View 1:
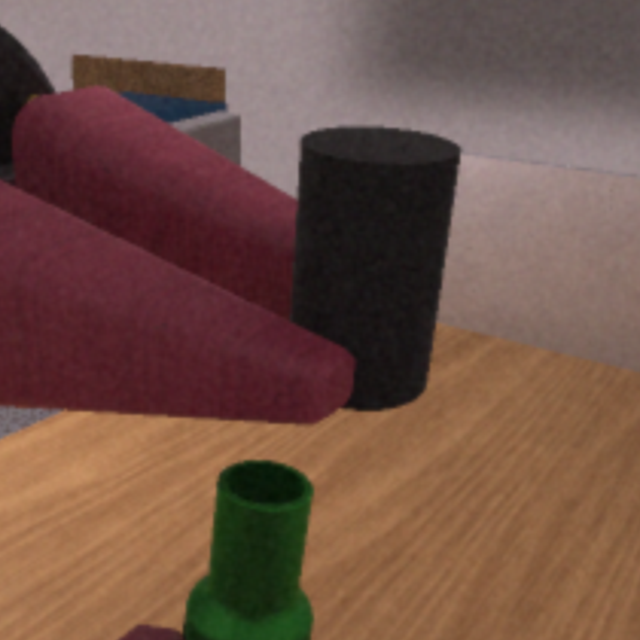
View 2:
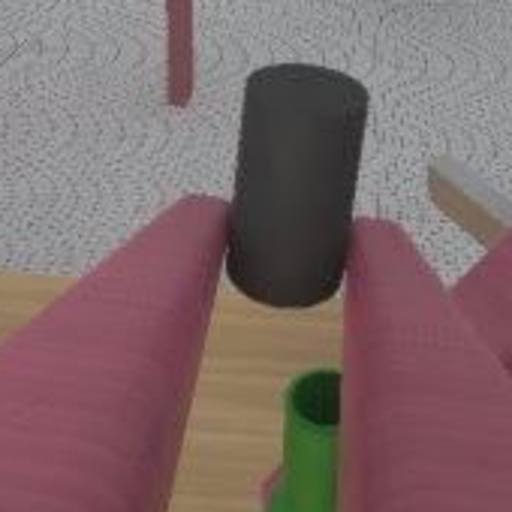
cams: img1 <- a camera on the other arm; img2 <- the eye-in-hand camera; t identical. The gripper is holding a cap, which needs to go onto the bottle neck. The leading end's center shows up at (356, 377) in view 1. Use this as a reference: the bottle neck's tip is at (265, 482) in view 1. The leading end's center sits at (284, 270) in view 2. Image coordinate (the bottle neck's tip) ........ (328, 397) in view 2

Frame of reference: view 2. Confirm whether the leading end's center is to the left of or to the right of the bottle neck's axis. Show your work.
Leading end at (284, 270), bottle neck at (328, 397)
Gap along the axis ≈ 13.0 mm
Pushed straight on, it lands at (283, 359)
Its miss has a component of 45.8 px to the left
Scale that way ≈ 7.97 px/mm
Offset = 45.8 / 7.97 = 5.7 mm
Answer: Left
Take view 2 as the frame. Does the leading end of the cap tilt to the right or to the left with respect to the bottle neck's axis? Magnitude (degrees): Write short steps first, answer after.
Leading end at (284, 270)
20 mm back along its center line: (302, 125)
If it were straight, that would be at (285, 123)
The difference has a component of 17.2 px to the right
At about 8.32 px/mm, that's 17.2 / 8.32 = 2.1 mm
Its tail end leans asin(2.1 / 20) = 6° that way, so its leading end points to the left
Answer: Left, 6 deg
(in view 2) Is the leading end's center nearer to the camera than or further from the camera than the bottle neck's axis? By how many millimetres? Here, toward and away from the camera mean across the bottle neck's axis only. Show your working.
View 2: leading end at (284, 270), bottle neck at (328, 397)
View 1: leading end at (356, 377), bottle neck at (265, 482)
Let g be the gap along the axis, d the offset away from view 2's camera, and s the offset to the right in view 2
s ≈ -5.7 mm
In view 2 it looks 13.8 mm out along the axis: 0.75 g + 0.66 d + 0.02 s = 13.8
In view 1 it looks 12.4 mm out along the axis: 0.86 g - 0.23 d - 0.45 s = 12.4
Solving: g = 13.1 mm, d = 6.2 mm
Answer: Further, 6.2 mm
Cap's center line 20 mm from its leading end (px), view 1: (375, 194)
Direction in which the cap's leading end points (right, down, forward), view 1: [-0.03, 0.89, 0.46]
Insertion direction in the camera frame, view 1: [-0.10, 0.92, 0.38]
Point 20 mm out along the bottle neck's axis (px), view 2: (331, 251)
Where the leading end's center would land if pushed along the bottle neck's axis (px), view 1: (339, 481)
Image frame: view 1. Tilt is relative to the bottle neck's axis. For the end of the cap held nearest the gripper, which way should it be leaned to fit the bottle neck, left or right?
right
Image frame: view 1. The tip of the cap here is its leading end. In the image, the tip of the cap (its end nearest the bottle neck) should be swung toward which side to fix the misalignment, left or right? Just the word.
left
